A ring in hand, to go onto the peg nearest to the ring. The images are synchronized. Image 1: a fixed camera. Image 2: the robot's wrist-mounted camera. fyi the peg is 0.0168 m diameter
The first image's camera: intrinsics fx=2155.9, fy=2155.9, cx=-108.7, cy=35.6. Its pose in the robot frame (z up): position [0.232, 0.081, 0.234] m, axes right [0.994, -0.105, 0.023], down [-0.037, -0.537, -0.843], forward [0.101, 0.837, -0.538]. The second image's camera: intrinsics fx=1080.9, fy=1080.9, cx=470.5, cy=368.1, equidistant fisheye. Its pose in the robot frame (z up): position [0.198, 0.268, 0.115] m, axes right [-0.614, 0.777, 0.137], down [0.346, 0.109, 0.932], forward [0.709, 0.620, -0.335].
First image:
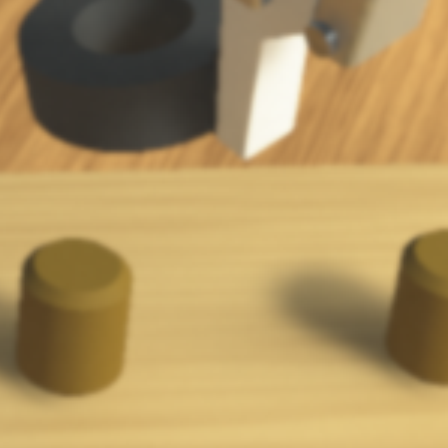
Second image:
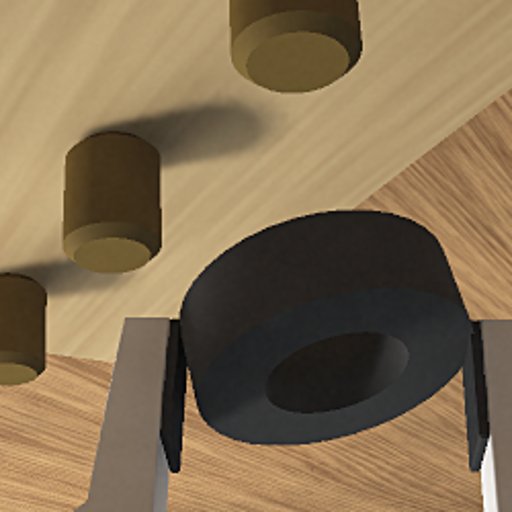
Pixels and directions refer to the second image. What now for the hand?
Swing the ring's rear end 10° left and 9° away from the camera, pivoting on its leading end. Shift the ring 10 mm toward the camera. Then push it straight on.
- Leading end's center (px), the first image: (144, 86)
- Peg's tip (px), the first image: (77, 264)
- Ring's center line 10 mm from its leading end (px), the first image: (134, 28)
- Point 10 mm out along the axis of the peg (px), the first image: (82, 210)
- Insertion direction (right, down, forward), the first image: [-0.02, 0.84, 0.54]
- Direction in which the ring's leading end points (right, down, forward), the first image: [0.20, 0.84, 0.50]
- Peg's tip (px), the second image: (297, 63)
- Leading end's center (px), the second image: (314, 297)
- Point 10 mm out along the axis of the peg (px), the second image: (302, 129)
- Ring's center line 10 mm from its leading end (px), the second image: (334, 365)
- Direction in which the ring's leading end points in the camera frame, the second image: [-0.31, -0.84, 0.45]
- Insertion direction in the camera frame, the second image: [-0.14, -0.93, 0.34]
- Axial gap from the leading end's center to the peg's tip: 28 mm
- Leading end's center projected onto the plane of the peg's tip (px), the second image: (298, 109)
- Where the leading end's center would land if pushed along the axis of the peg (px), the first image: (129, 239)
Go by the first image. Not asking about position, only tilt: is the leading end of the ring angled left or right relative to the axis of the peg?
Right
